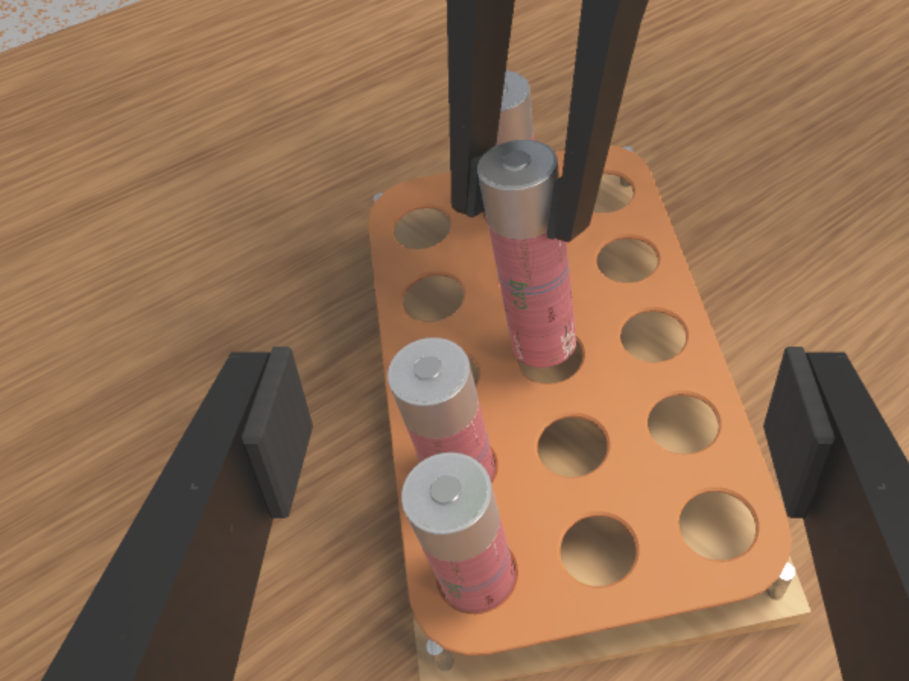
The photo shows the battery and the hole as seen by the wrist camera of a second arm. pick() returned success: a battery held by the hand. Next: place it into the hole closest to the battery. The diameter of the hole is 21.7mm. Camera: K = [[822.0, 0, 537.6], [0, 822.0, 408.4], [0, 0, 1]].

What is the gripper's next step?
Tilt the battery's tail end 5.0 degrees closer to the camera, pivoting on its tip. Move the battery 0.1 cm right and 0.1 cm closer to the camera. Then guide it straight in.
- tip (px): (544, 343)
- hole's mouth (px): (549, 354)
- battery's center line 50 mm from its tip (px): (526, 223)
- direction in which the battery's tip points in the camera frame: [0.11, 0.60, 0.79]
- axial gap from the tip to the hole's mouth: 0.6 cm
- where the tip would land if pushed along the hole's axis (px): (545, 353)
